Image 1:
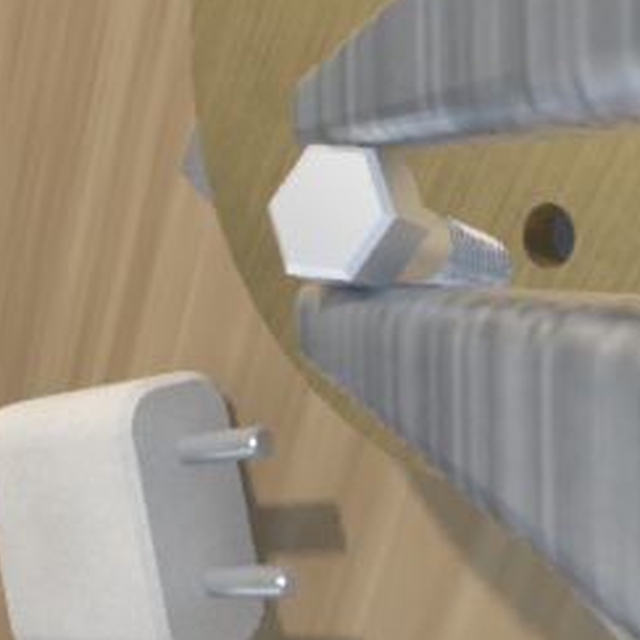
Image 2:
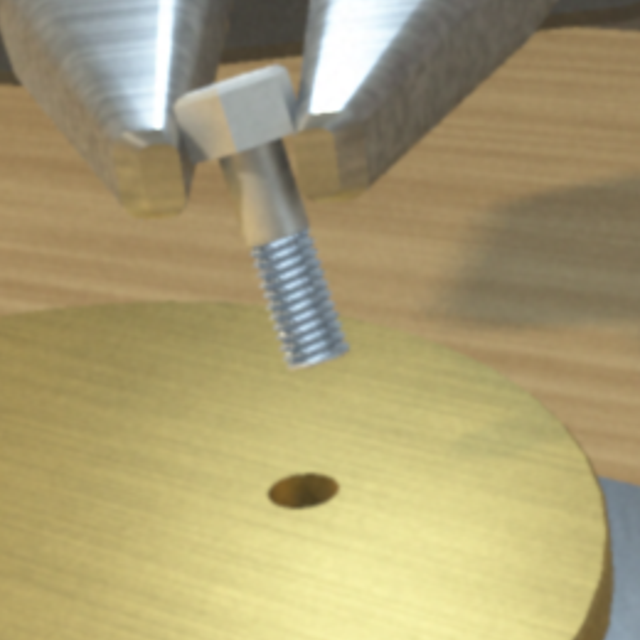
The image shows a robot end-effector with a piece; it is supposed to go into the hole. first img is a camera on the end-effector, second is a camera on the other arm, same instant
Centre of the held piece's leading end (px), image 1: [481, 269]
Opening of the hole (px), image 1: [548, 236]
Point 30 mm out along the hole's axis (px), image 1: [306, 243]
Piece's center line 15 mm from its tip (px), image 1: [398, 237]
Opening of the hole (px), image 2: [303, 490]
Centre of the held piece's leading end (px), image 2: [318, 360]
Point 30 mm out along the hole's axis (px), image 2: [259, 180]
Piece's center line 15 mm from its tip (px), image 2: [265, 197]
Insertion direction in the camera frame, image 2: [0.16, 0.90, 0.41]
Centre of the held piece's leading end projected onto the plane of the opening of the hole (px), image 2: [334, 477]
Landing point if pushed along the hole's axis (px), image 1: [565, 264]
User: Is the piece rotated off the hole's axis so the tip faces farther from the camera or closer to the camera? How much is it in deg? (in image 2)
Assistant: 18° closer
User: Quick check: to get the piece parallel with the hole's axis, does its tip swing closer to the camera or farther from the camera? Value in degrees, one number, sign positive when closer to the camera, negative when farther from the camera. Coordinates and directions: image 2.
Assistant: -18
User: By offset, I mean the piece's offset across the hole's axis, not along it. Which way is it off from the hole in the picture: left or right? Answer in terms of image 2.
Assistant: Right
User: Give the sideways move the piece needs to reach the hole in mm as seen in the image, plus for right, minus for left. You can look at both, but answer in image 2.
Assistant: -2.9 mm
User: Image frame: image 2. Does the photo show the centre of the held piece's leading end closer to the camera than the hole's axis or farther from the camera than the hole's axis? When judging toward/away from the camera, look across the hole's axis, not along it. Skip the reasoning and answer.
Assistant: Farther
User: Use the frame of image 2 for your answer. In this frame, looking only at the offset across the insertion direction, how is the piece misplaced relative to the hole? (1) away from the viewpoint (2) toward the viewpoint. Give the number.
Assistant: 1
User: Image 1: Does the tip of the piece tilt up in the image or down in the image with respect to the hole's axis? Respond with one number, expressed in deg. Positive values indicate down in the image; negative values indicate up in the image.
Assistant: 11
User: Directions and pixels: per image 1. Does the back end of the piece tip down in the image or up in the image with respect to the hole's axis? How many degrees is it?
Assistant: 11° up
